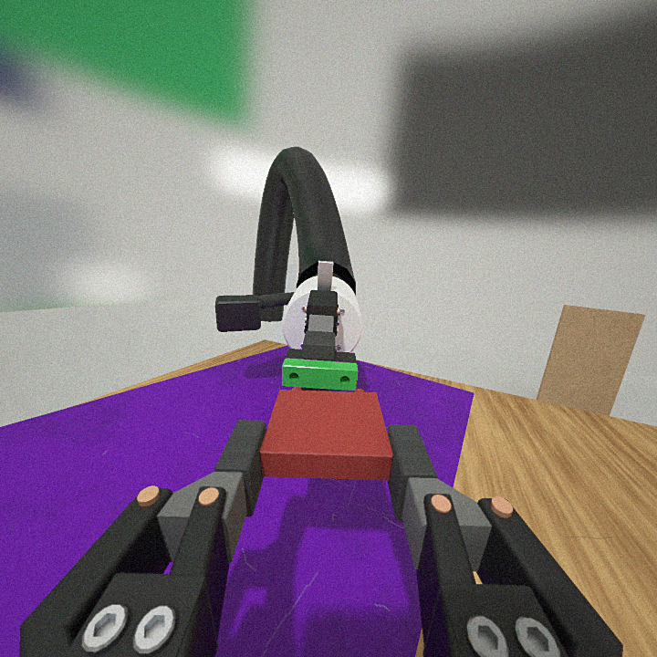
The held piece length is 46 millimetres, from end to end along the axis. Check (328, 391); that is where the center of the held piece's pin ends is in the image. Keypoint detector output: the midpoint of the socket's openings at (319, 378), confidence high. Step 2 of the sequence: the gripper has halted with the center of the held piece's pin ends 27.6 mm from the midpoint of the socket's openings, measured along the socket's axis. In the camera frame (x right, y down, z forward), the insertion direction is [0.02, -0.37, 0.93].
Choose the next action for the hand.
Twist the held piece 2.2° clockwise, as seen from its back end. Move the held piece 5.0 mm to the left and 9.7 mm away from the viewer. Then slide it straight in.
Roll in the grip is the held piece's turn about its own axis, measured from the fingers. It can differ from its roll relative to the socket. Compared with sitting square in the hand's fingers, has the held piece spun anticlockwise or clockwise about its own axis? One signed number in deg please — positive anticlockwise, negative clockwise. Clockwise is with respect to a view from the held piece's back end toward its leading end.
0.0
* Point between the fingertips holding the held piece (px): (326, 443)
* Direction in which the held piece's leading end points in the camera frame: [0.01, -0.34, 0.94]
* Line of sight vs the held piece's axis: 32.2°
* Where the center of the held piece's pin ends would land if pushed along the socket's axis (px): (329, 364)
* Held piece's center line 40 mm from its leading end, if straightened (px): (325, 456)
